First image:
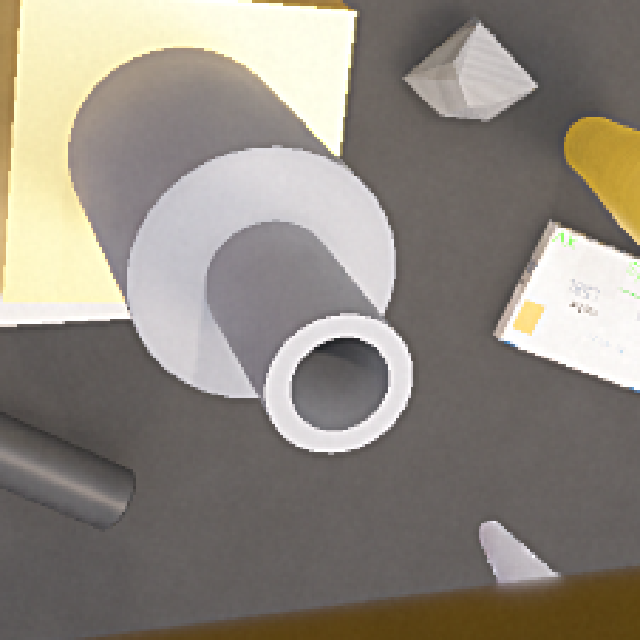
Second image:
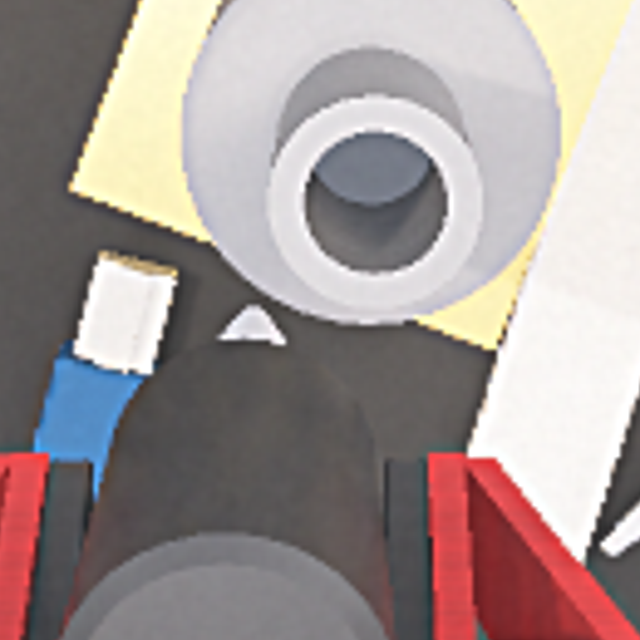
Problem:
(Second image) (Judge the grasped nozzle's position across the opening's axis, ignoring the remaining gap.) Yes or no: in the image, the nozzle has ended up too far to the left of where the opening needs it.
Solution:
Yes
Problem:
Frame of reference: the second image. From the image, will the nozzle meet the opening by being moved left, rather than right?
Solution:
No
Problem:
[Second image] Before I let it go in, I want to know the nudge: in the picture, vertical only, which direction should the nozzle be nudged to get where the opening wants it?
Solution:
Down
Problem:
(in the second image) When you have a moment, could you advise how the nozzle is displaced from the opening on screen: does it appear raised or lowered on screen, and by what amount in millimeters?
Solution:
Raised, 1.4 mm
